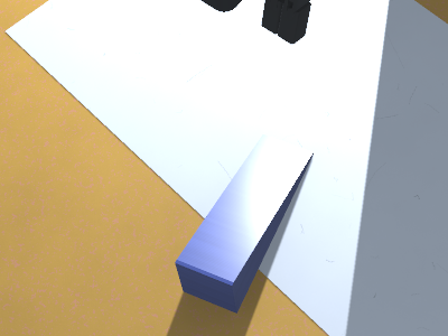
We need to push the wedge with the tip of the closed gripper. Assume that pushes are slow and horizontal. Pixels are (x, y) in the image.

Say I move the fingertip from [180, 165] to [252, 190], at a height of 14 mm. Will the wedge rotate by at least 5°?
Yes.
